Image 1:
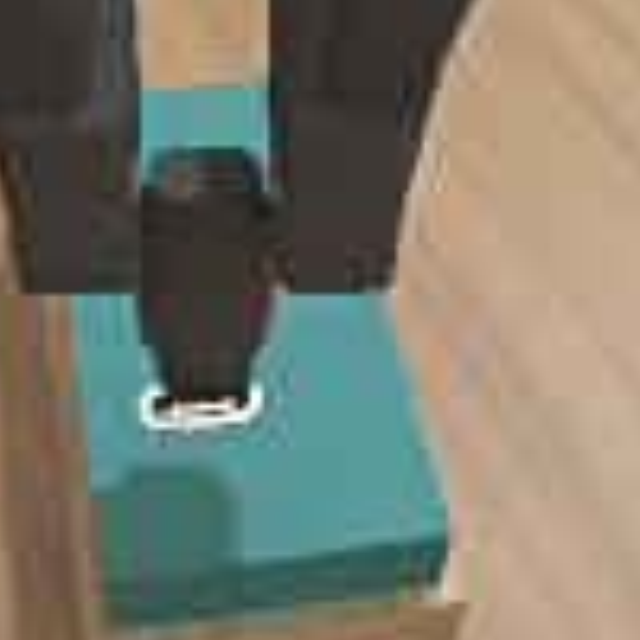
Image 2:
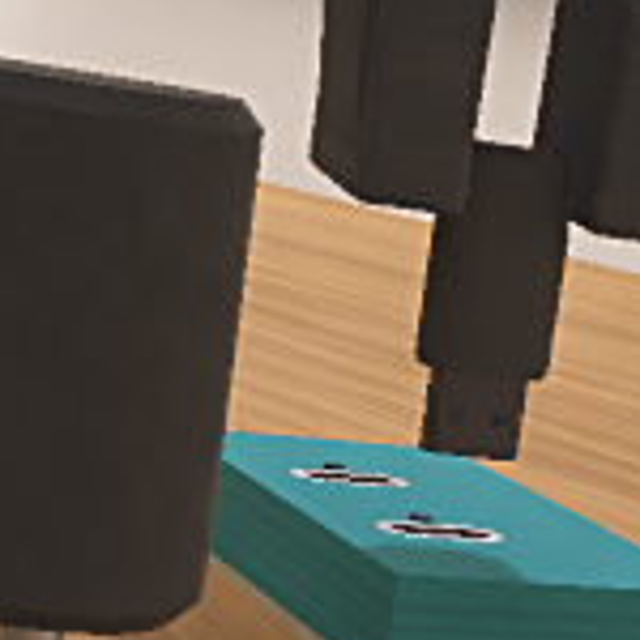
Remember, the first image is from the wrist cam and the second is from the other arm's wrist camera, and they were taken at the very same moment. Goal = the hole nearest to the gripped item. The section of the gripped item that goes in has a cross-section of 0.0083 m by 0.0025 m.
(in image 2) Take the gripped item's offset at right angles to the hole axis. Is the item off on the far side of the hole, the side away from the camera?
No

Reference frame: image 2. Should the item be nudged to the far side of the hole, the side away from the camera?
Yes

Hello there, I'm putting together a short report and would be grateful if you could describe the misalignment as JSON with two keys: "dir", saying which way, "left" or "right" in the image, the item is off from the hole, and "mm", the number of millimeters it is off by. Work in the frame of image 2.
{"dir": "right", "mm": 1.2}

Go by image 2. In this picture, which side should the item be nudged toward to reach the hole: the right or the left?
It should be nudged toward the left.
